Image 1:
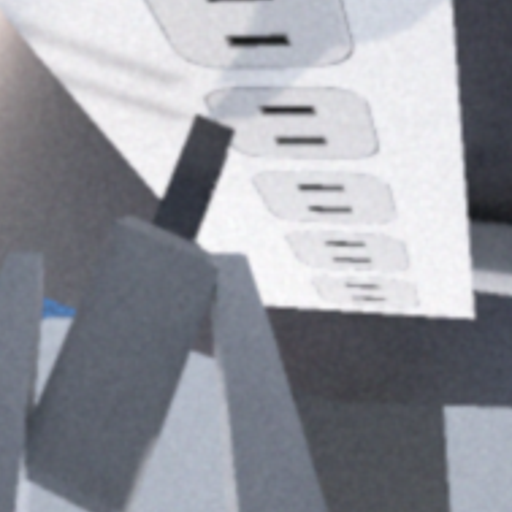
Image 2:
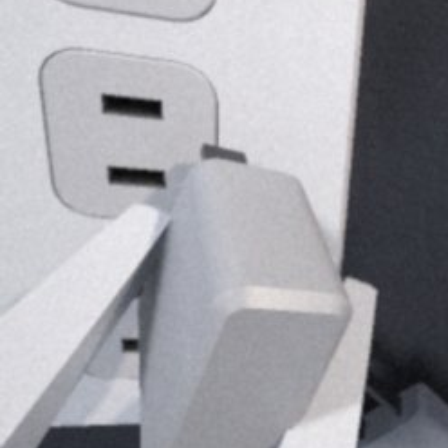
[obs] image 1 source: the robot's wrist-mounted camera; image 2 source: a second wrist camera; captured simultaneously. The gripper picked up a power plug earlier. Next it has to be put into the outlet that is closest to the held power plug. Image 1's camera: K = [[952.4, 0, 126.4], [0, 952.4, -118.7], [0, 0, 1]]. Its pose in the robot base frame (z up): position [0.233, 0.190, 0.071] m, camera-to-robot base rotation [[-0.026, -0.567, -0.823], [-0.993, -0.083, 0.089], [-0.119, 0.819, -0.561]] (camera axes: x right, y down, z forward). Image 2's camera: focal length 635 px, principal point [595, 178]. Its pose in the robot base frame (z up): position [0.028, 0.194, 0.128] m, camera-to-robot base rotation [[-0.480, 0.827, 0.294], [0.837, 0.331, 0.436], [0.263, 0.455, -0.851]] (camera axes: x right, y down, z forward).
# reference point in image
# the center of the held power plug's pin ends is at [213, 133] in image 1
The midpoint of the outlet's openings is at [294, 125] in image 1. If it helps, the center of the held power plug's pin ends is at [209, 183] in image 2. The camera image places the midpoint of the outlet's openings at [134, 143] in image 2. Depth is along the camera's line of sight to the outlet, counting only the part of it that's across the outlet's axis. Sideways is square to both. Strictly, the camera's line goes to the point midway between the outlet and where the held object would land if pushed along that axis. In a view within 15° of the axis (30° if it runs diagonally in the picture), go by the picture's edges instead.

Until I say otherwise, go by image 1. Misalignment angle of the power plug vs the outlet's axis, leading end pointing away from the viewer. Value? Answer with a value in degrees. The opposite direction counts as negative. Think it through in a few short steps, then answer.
If it were straight, the power plug would be seen about 70° from end-on
It's seen about 74° from end-on
Its rear end leans 74 - 70 = 4° away from the viewer, so its leading end points toward the viewer
=> -4

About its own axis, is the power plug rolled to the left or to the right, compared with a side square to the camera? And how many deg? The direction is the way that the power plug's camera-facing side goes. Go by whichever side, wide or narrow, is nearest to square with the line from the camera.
left, 3°

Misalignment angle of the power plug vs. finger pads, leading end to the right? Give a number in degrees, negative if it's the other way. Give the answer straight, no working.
23

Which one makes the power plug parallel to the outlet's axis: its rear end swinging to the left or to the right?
right

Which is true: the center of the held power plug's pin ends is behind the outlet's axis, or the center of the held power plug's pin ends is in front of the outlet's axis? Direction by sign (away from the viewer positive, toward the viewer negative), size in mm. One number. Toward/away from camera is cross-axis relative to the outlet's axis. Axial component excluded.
-2.2

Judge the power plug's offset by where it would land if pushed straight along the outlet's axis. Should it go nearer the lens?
No

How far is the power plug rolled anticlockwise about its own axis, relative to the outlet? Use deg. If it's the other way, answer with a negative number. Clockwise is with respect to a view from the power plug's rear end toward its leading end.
-17
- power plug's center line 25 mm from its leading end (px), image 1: [150, 296]
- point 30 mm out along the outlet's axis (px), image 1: [289, 336]
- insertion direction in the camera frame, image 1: [0.12, -0.82, 0.56]
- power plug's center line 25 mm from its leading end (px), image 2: [226, 268]
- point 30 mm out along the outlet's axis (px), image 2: [49, 241]
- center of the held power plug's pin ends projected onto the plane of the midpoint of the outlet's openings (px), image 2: [214, 175]
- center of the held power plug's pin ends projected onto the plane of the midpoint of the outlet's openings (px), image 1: [214, 114]

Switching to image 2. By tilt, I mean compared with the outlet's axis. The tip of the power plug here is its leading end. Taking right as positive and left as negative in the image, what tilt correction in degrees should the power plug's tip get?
16°

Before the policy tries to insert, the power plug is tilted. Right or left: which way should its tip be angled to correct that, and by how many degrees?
Right, 16 degrees
